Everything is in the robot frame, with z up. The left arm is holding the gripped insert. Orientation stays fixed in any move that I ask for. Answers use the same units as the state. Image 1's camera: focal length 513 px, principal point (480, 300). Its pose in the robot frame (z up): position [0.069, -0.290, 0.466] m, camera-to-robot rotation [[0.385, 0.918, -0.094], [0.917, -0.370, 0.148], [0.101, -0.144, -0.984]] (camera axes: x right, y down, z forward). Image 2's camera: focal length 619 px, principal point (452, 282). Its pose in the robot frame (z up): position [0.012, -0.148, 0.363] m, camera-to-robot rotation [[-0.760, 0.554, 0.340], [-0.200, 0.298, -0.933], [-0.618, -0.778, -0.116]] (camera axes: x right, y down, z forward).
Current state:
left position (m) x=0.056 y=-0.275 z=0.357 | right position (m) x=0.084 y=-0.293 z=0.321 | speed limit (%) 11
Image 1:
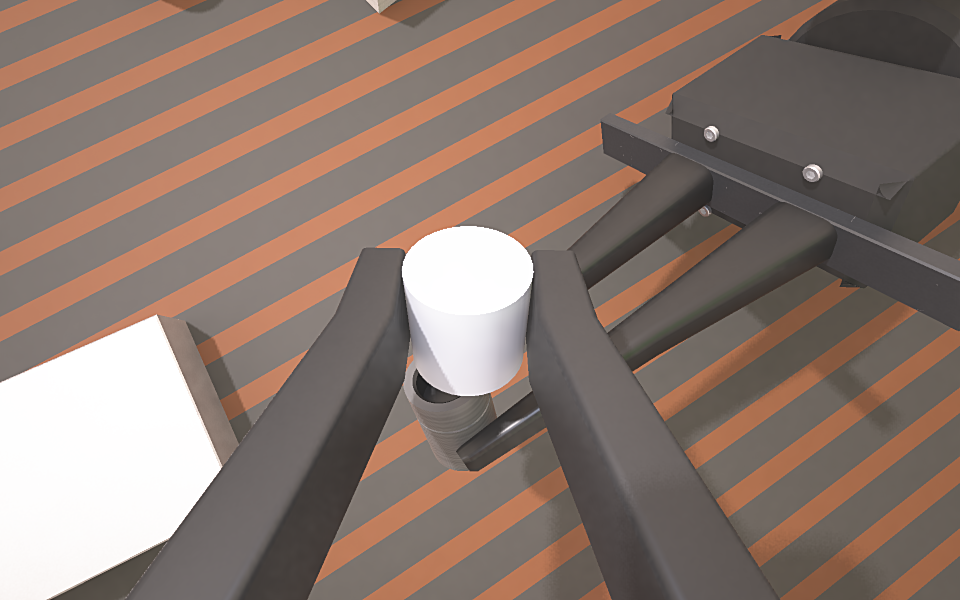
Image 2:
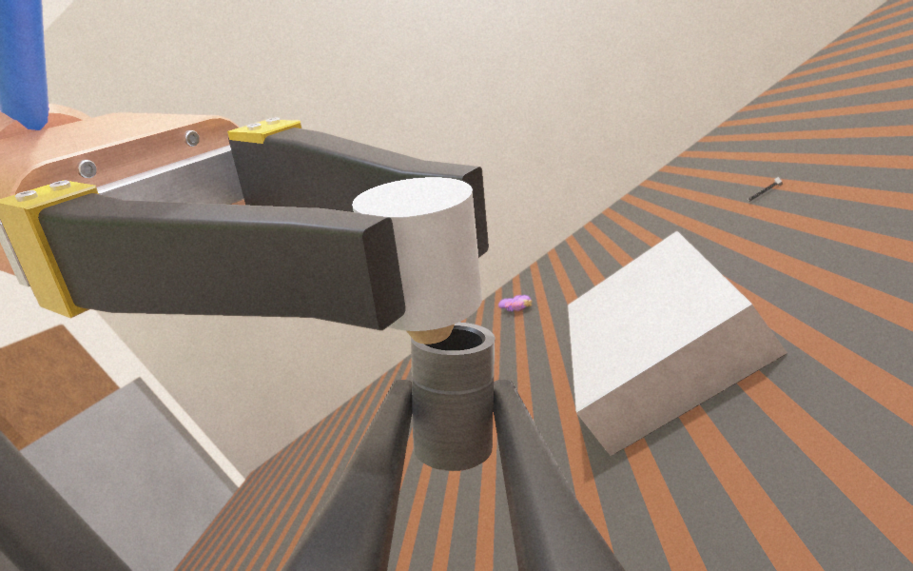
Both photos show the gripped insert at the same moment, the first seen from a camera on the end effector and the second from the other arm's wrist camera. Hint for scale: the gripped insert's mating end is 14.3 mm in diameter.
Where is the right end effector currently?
x=0.084 y=-0.293 z=0.321
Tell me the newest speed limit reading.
11%
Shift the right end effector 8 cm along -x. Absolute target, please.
x=0.004 y=-0.293 z=0.321
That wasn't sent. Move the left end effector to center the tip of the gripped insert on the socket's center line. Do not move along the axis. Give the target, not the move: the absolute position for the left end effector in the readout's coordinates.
x=0.053 y=-0.281 z=0.354
